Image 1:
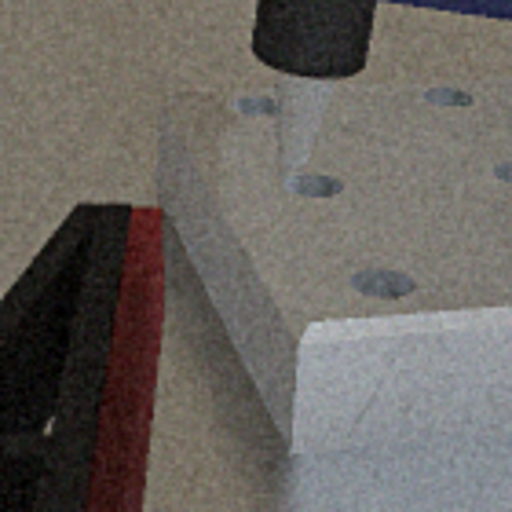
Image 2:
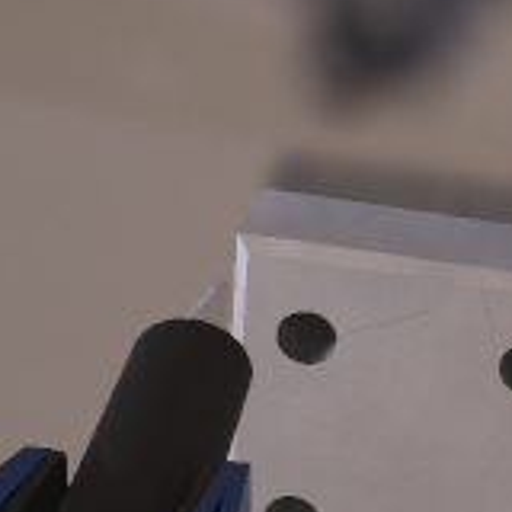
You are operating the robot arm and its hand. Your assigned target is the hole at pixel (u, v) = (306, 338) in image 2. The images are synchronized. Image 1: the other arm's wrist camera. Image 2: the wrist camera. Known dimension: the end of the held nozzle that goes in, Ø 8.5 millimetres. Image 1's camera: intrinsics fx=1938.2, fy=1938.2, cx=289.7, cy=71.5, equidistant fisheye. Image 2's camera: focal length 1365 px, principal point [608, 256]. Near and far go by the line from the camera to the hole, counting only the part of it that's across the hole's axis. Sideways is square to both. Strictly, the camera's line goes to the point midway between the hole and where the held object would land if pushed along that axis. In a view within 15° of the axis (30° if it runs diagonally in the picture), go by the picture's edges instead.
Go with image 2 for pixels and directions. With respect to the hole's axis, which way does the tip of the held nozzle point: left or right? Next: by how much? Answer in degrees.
Left, 4 degrees

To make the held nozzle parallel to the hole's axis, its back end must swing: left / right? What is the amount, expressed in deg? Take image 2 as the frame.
Left, 4 degrees

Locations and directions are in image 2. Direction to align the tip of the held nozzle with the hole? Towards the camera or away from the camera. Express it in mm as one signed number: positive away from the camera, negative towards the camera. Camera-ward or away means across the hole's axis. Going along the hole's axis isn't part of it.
13.4

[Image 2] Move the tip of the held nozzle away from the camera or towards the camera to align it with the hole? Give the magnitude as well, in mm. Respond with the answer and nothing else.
Away, 13.4 mm

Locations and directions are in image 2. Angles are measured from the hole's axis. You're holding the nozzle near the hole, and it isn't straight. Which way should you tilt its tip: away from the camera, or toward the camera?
away

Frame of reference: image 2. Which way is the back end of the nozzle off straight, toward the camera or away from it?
Away from the camera, by 5°.

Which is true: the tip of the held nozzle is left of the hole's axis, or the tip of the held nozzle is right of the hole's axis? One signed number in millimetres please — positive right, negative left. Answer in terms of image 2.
-13.2

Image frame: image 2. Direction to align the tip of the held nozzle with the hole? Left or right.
Right
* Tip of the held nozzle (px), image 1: [286, 192]
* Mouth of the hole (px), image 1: [382, 283]
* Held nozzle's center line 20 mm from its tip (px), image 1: [311, 38]
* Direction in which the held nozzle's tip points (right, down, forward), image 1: [-0.15, 0.95, 0.28]
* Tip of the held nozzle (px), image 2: [223, 285]
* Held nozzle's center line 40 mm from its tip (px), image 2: [143, 493]
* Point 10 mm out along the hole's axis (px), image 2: [293, 372]
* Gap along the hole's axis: 18.1 mm
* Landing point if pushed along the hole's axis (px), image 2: [254, 227]
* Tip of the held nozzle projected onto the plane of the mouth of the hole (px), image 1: [278, 321]
